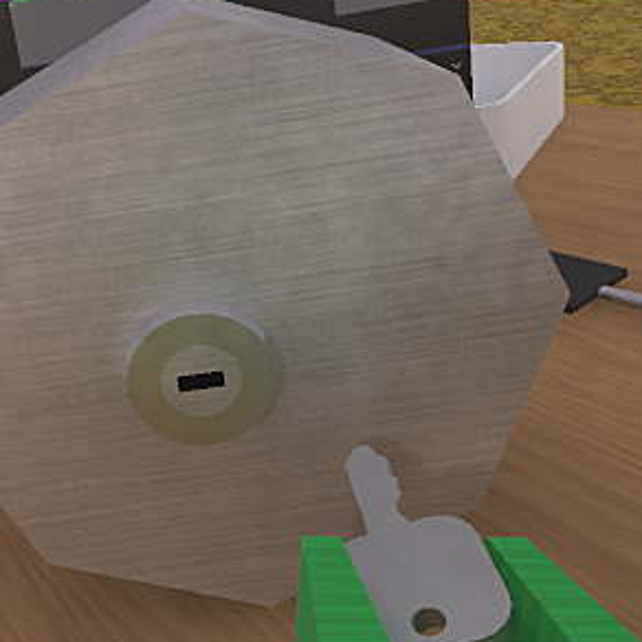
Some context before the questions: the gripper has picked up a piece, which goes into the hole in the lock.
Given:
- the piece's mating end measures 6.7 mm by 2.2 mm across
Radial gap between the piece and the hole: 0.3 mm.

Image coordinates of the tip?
[362, 451]
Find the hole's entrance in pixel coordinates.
[201, 381]
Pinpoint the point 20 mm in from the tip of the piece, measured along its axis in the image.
[397, 542]
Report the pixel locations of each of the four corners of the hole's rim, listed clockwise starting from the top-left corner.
[176, 376], [223, 370], [225, 385], [179, 392]
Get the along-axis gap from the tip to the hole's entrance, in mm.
1.6
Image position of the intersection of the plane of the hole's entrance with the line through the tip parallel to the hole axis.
[360, 445]
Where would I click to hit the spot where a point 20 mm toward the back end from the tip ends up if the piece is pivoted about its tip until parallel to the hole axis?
[402, 541]
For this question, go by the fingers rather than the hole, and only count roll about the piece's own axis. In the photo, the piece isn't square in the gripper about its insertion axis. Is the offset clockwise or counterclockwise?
Counterclockwise
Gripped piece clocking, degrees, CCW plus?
+22.0°
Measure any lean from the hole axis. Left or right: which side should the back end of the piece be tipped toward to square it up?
Right
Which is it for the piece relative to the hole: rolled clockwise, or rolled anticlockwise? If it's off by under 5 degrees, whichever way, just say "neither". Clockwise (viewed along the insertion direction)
anticlockwise
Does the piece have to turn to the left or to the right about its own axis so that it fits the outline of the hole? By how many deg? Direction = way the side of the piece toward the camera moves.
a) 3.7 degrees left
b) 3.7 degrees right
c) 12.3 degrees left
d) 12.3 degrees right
d
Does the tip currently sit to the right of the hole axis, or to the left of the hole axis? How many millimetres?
21.1 mm right
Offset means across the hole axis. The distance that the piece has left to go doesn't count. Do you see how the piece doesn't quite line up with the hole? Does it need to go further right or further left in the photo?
It needs to go further left.
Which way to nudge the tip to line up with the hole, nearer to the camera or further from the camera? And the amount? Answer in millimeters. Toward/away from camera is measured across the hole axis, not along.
19.2 mm nearer
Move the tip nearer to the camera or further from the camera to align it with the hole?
nearer
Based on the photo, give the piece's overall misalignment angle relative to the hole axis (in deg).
1.9
